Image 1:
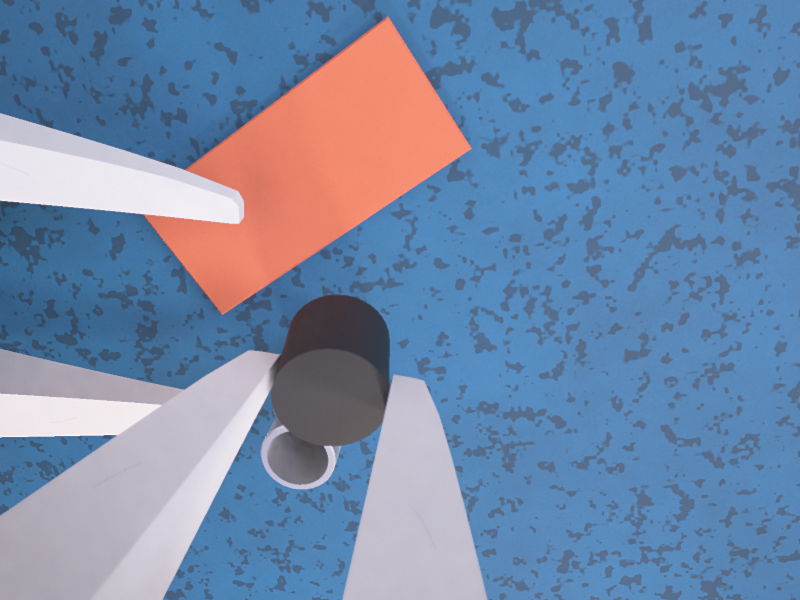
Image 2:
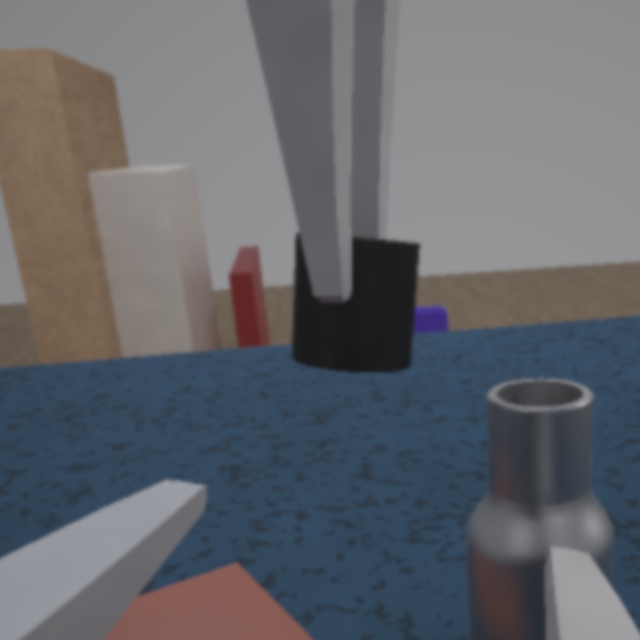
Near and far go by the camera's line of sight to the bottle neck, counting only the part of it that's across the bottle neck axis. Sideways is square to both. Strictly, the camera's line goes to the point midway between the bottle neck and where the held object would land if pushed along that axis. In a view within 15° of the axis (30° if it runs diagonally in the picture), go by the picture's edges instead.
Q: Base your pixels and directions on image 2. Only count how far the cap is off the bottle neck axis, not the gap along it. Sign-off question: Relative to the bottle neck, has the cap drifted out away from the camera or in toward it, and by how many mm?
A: Out away from the camera, 12.5 mm
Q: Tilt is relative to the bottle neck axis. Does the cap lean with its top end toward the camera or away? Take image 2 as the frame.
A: away
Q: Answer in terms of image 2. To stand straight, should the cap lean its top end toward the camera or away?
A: toward
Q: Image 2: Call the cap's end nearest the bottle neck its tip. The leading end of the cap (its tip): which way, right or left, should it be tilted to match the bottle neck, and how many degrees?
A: Right, 7°
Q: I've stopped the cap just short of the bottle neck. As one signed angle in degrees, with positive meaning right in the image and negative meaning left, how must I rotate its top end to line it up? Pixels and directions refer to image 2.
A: -7°
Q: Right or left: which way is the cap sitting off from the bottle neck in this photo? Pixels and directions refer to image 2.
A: left
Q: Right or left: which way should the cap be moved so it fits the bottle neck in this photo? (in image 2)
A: right
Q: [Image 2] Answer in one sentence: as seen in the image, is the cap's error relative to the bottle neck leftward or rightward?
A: Its error is leftward.
